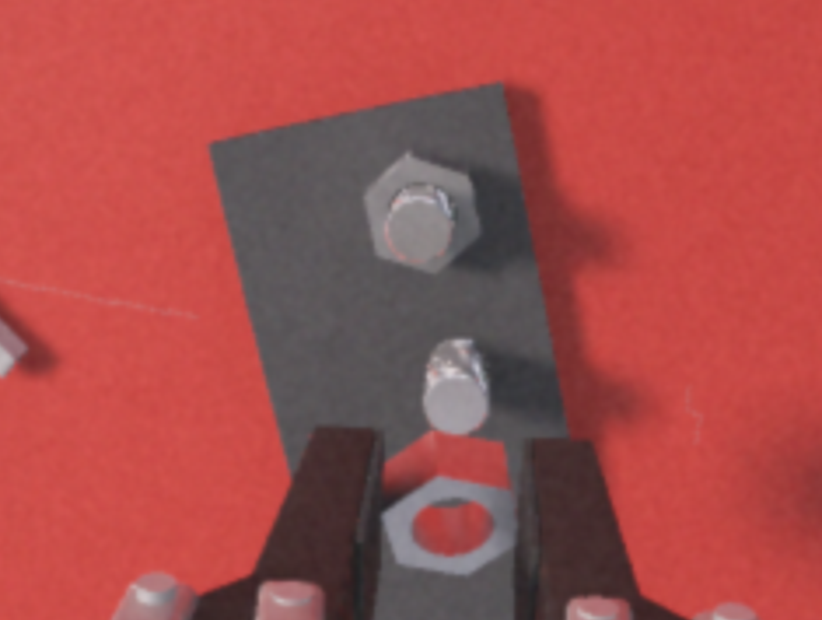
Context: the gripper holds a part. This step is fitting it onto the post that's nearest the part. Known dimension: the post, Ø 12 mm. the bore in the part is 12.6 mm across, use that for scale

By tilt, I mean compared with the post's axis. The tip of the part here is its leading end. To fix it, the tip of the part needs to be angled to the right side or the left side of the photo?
It needs to be angled to the right side.
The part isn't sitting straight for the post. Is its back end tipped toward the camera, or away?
Away
